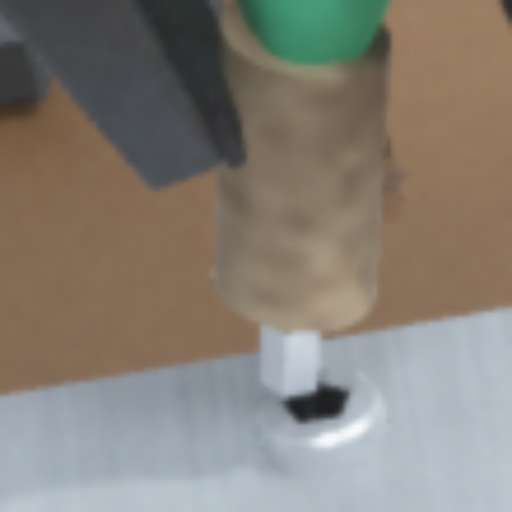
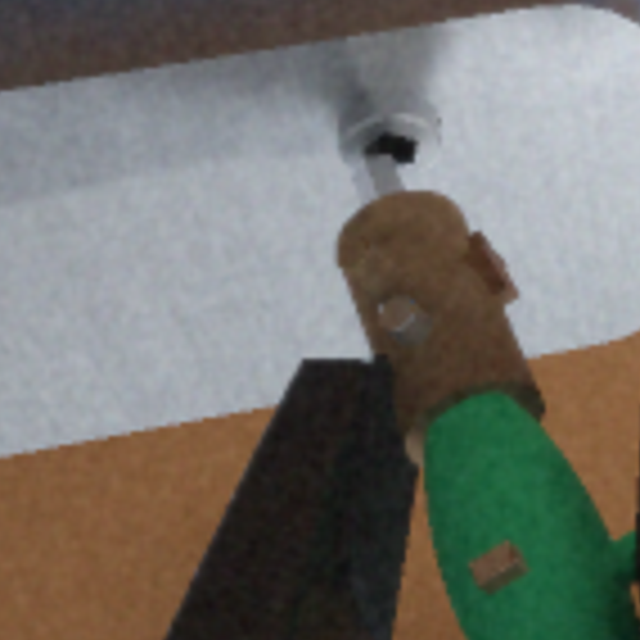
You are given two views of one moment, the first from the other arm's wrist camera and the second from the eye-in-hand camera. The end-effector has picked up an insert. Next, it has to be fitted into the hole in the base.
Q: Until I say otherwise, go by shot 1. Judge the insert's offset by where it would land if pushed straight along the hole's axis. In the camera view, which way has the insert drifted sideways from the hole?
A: To the left
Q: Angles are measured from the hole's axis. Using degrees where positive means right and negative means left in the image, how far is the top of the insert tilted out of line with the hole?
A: 12.9°
